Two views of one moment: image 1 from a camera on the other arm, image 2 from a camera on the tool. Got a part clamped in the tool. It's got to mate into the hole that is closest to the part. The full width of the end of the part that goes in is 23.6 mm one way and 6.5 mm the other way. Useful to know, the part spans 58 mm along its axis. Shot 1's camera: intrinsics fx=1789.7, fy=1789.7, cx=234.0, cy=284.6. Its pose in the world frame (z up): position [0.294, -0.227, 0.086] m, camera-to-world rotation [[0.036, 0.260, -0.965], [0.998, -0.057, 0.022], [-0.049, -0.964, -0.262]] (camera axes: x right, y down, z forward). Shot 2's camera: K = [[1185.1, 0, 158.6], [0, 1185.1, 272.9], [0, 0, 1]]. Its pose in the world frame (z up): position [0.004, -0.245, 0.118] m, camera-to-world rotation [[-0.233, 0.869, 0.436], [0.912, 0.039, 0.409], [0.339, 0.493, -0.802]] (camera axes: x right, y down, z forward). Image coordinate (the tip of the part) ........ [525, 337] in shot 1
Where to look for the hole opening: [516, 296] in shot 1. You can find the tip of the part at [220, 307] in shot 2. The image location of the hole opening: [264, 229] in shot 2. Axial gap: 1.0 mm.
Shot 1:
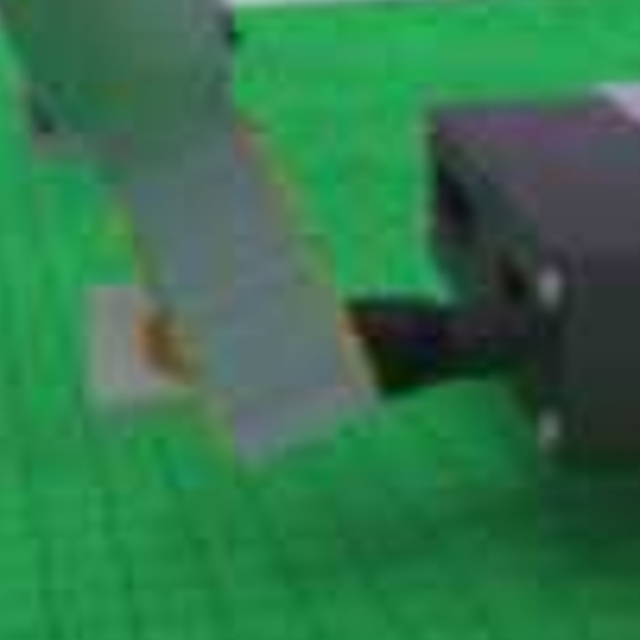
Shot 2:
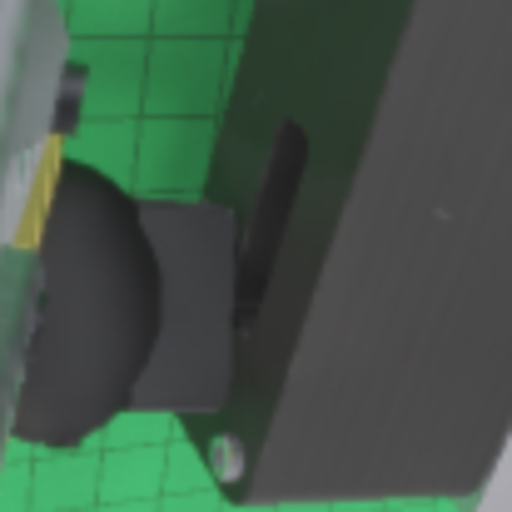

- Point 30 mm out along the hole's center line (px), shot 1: [304, 308]
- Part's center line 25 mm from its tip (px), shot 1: [340, 350]
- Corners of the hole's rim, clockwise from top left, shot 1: [501, 251], [533, 294], [533, 345], [501, 297]
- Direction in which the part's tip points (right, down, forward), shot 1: [1.00, -0.07, 0.01]
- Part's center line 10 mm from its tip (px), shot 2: [139, 304]
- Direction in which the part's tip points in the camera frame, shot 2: [0.92, 0.05, 0.40]
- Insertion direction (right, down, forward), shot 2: [0.91, 0.04, 0.41]
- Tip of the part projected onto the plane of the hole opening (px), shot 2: [228, 308]
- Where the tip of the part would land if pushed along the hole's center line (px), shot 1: [533, 337]

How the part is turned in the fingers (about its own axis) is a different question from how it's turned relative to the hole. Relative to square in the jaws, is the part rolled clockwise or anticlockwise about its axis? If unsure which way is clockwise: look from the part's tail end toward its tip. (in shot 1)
Anticlockwise

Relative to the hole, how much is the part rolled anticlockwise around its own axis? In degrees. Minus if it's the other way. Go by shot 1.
+30.5

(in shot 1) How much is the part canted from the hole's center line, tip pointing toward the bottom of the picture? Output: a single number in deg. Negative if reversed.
-0.7

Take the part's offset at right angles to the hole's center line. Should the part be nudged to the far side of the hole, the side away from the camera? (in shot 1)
Yes

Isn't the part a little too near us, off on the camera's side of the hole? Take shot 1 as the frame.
Yes

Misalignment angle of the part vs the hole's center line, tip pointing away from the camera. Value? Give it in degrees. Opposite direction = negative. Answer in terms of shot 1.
-0.4
